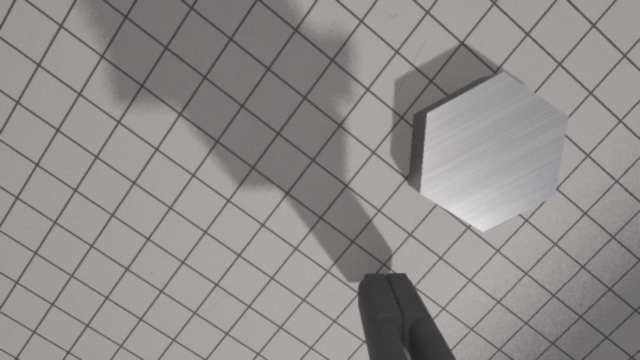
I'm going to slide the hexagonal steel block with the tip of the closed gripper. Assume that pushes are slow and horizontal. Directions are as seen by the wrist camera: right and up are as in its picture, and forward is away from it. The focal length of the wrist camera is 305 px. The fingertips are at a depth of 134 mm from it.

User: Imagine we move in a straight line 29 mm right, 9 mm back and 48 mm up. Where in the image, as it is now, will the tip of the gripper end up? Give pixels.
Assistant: (459, 186)

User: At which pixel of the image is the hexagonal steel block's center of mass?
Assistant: (481, 153)

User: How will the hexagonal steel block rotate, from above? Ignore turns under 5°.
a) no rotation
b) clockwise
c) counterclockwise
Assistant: a
